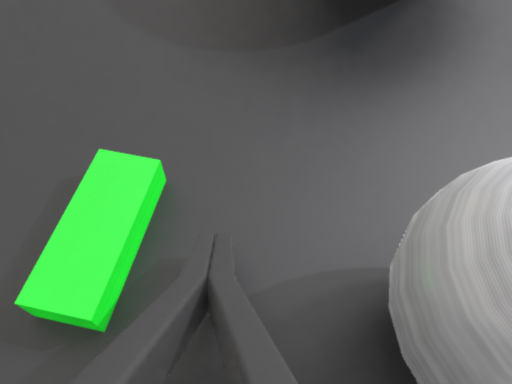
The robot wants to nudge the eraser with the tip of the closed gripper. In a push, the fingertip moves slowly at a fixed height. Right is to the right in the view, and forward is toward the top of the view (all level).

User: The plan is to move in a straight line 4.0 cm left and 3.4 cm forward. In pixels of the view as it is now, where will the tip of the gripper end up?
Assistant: (106, 161)

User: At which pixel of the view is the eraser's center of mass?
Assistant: (101, 232)

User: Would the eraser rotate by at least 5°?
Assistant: Yes
